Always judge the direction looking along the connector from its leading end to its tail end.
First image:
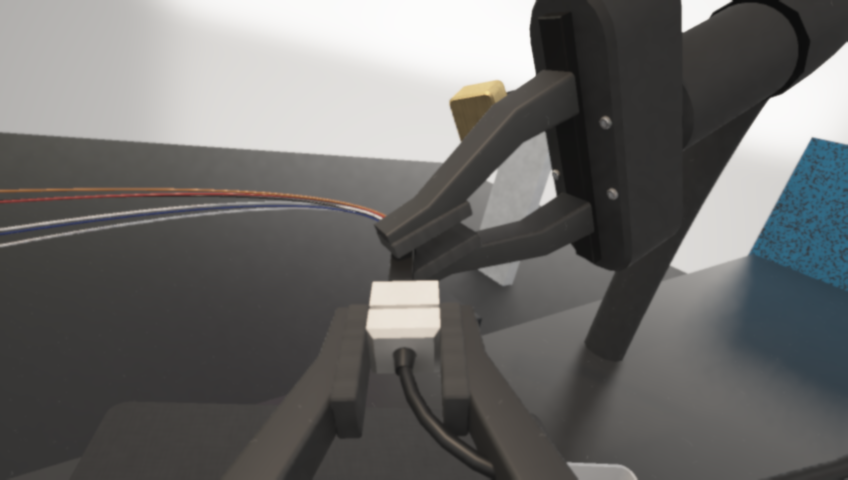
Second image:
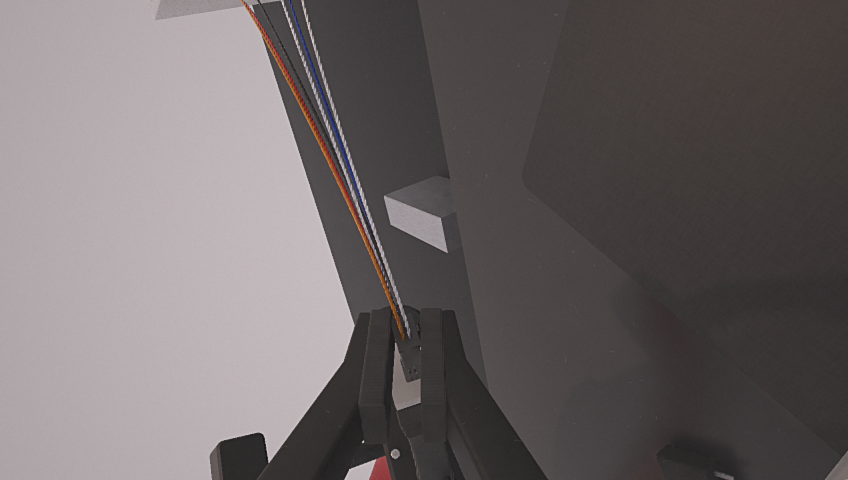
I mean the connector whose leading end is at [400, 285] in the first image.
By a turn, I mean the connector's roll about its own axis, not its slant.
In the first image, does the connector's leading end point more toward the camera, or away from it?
Toward
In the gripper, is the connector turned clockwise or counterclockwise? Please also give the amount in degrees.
Clockwise, 16°
